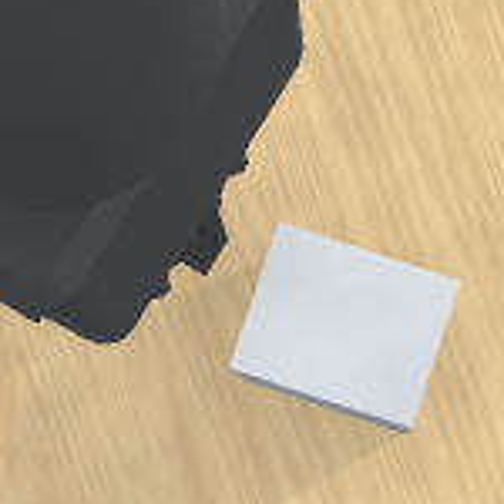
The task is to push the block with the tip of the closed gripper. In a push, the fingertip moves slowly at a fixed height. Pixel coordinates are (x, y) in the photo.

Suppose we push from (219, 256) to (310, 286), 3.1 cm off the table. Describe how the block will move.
It slides, and turns clockwise by about 15° (seen from above).
